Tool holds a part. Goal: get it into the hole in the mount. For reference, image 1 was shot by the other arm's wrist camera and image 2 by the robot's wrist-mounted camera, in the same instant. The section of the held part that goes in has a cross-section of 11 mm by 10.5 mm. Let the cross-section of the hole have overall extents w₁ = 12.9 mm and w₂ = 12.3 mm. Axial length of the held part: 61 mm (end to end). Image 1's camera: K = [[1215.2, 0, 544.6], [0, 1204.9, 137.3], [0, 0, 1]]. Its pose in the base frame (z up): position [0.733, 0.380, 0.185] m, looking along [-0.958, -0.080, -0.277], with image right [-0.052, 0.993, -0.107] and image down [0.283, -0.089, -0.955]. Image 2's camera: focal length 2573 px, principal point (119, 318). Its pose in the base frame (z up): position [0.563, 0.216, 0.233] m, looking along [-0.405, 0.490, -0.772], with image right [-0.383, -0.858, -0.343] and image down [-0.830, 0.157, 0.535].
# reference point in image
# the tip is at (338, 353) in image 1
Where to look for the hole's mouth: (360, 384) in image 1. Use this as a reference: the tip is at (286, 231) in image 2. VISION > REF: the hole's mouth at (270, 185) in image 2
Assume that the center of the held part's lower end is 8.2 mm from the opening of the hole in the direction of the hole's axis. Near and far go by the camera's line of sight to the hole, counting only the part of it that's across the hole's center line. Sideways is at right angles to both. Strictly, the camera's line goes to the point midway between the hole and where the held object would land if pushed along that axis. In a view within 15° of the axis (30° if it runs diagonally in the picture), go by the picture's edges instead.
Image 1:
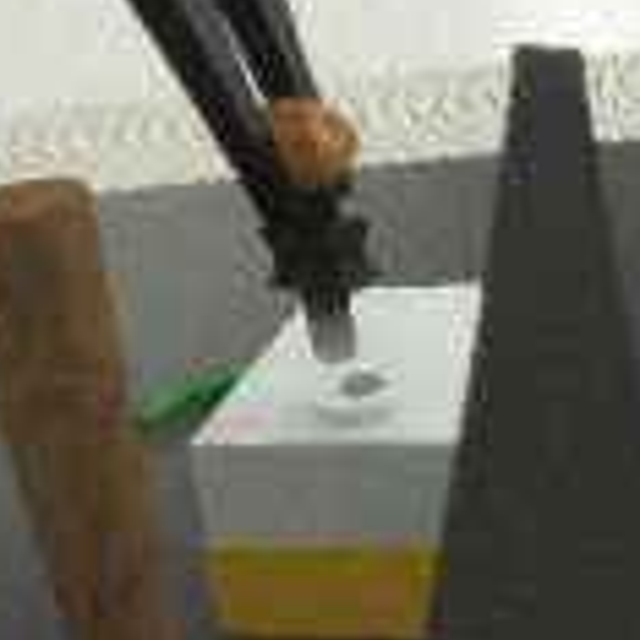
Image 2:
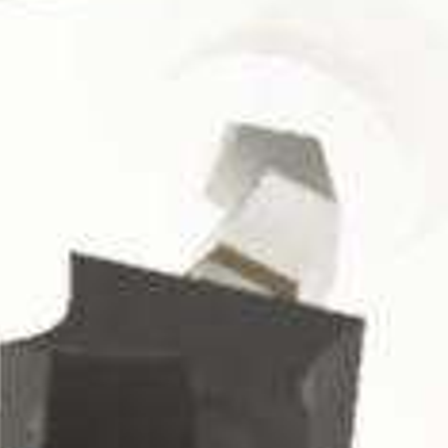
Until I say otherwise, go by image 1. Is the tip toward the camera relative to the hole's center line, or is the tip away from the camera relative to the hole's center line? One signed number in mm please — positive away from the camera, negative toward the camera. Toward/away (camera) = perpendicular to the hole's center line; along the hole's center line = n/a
+1.5
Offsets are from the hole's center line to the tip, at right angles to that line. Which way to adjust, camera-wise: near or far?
Near.
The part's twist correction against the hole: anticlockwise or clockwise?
The twist correction is anticlockwise.
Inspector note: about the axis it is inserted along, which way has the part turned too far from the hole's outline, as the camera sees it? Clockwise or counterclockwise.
clockwise
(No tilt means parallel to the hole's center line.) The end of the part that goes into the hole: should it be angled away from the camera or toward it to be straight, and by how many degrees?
Toward the camera, 2°
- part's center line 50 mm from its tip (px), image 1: (299, 154)
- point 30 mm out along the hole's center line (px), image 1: (341, 267)
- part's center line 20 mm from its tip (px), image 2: (206, 358)
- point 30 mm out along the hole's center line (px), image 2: (151, 383)
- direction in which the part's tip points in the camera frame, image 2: [0.35, -0.50, 0.79]
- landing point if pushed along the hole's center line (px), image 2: (315, 181)
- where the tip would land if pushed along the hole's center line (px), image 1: (344, 385)
